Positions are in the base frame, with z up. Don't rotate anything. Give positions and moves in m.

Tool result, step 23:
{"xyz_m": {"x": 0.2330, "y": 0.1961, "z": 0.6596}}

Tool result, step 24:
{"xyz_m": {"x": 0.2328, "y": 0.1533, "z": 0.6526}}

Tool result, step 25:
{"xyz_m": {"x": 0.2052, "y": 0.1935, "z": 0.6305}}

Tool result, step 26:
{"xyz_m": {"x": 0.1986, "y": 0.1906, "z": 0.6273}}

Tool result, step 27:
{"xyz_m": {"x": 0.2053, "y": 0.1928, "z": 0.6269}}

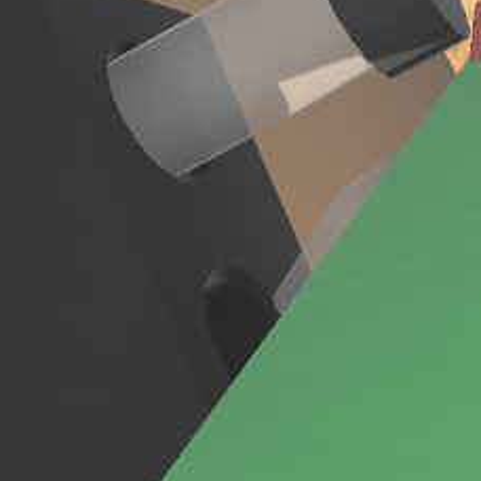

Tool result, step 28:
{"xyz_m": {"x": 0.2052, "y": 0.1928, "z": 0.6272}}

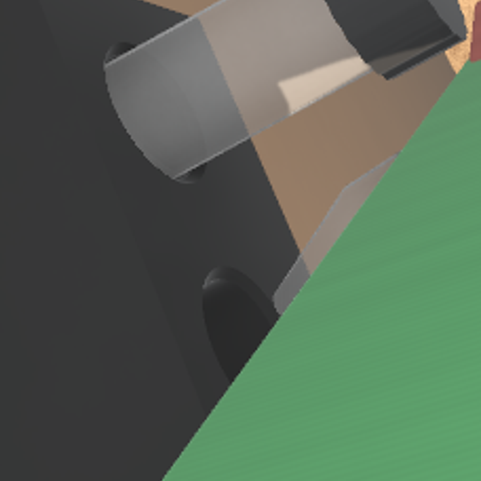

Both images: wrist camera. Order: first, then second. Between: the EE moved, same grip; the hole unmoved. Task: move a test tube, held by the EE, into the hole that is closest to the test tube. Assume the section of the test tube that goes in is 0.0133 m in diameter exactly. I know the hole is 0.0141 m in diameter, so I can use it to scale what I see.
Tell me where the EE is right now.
{"x": 0.2052, "y": 0.1928, "z": 0.6272}
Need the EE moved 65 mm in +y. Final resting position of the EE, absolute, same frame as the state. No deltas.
{"x": 0.2052, "y": 0.2578, "z": 0.6272}
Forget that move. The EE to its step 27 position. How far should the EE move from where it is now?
{"x": 0.0001, "y": 0.0000, "z": -0.0003}
